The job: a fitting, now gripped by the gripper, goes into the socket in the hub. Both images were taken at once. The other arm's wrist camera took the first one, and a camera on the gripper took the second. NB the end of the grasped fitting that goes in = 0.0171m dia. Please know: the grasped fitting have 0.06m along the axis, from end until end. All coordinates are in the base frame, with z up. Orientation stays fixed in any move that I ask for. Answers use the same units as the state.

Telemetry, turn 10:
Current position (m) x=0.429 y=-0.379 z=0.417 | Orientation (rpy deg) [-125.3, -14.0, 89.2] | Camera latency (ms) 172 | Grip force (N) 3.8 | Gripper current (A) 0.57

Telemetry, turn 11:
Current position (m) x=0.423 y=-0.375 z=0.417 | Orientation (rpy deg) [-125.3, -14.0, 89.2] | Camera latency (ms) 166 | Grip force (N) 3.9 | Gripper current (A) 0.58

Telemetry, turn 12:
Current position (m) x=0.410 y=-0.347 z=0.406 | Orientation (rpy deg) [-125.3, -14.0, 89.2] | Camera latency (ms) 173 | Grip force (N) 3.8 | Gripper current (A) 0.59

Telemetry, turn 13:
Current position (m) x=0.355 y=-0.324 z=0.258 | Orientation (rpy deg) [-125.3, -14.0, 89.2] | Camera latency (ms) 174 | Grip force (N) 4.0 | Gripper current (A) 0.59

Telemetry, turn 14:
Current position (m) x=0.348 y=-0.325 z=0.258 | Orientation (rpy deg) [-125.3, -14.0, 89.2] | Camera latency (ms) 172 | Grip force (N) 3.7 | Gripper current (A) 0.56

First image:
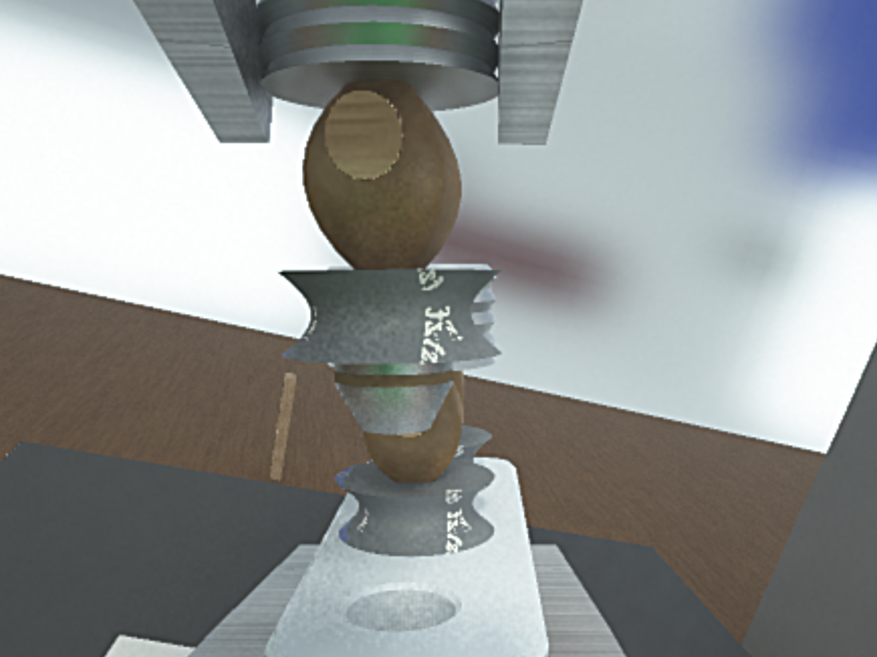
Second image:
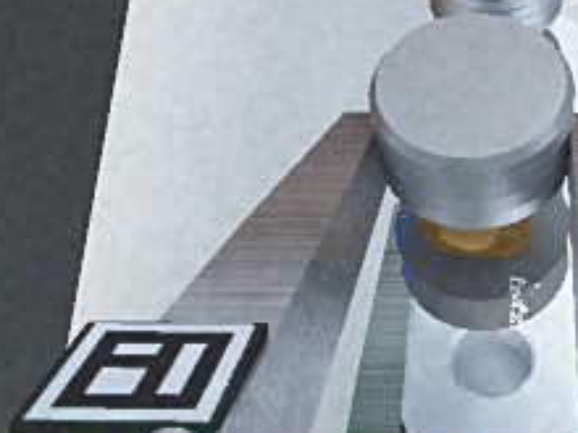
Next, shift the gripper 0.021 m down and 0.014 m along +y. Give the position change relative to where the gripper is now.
x=0.000 y=0.014 z=-0.021

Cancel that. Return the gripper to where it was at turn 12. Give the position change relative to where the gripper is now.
x=0.062 y=-0.022 z=0.148
